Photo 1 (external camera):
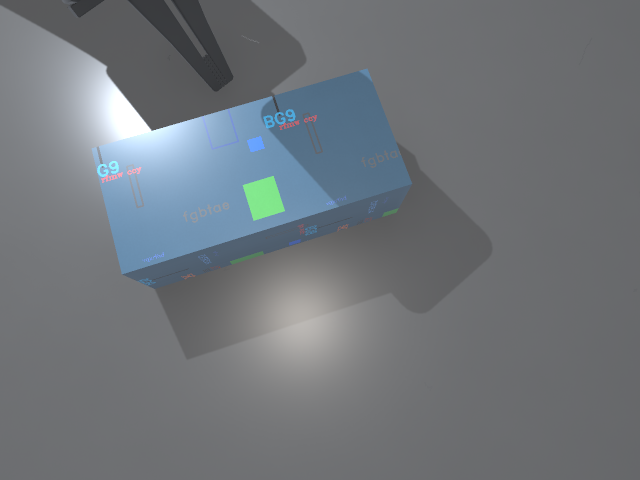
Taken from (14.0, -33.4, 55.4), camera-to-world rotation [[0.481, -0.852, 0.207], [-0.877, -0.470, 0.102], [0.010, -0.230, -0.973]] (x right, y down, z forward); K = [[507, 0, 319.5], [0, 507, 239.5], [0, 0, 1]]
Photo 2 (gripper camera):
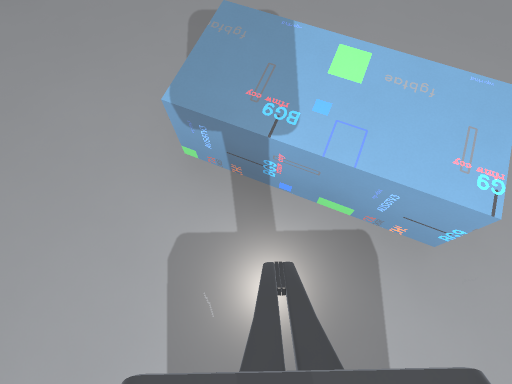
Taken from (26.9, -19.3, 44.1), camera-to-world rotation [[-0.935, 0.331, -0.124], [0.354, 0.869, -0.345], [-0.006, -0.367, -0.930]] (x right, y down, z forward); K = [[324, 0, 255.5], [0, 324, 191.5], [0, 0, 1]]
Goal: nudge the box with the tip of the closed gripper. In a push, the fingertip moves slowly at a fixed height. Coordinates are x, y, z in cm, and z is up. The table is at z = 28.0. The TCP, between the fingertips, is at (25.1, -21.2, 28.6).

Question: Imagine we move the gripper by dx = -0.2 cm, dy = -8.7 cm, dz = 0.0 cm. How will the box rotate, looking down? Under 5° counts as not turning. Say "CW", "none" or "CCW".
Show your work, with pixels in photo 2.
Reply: The push goes from (278, 264) to (223, 118).
In photo 2, it goes mostly up.
The center of mass is at (329, 124). Projected to the push's height, it's at (323, 143).
The push's line passes left of the center of mass.
Pushing up, left of the center of mass, turns it clockwise.
Answer: CW

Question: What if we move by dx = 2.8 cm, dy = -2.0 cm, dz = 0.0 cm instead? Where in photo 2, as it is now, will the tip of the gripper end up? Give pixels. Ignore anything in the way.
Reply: (209, 246)

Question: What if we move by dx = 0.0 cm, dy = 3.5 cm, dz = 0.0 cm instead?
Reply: (308, 341)
